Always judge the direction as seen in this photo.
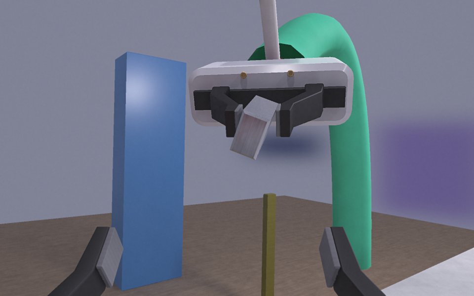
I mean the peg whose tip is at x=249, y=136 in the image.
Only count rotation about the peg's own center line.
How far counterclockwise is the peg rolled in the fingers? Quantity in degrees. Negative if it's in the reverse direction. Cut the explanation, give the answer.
-22
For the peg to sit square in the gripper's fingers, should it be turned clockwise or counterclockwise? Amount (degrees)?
22° counterclockwise
